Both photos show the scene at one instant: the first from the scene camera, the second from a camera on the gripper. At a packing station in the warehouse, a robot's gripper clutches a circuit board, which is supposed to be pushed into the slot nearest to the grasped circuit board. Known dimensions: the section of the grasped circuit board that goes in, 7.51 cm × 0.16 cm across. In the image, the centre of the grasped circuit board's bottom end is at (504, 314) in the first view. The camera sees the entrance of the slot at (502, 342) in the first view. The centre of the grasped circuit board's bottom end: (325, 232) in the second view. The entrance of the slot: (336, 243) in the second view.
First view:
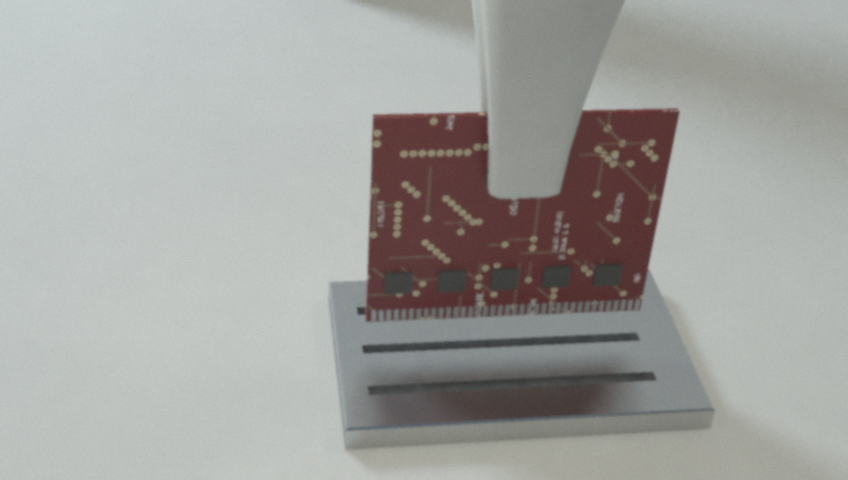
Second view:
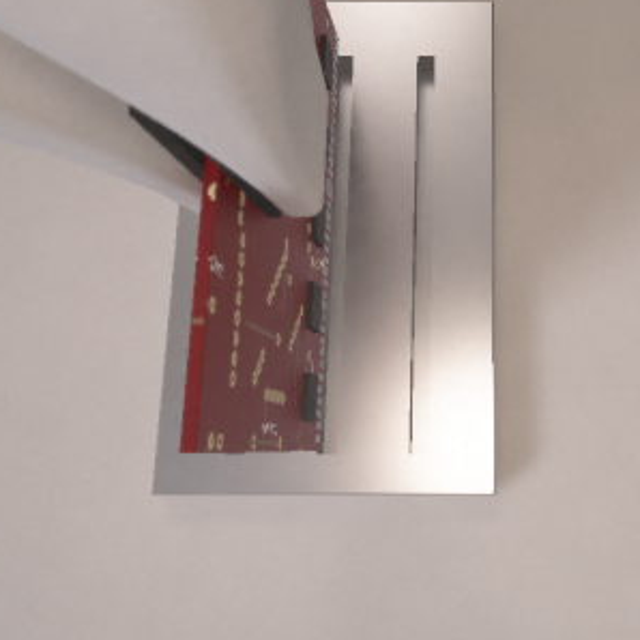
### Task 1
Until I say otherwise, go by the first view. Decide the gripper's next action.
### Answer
It's lined up and straight, so slide it straight in.
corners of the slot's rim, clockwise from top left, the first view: (361, 345), (636, 332), (640, 340), (363, 353)
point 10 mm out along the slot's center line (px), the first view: (506, 314)
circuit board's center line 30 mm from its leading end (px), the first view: (515, 223)
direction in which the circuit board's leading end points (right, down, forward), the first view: [-0.05, 0.81, 0.58]
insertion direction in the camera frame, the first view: [-0.05, 0.81, 0.58]
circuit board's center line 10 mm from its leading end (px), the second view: (314, 217)
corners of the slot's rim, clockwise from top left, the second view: (335, 55), (353, 55), (336, 454), (316, 454)
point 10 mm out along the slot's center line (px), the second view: (326, 229)
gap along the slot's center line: 9.7 mm
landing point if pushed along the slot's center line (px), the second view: (334, 244)
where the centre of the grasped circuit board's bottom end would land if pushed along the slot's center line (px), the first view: (501, 342)
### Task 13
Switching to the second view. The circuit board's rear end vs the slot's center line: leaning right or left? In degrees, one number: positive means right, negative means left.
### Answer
0
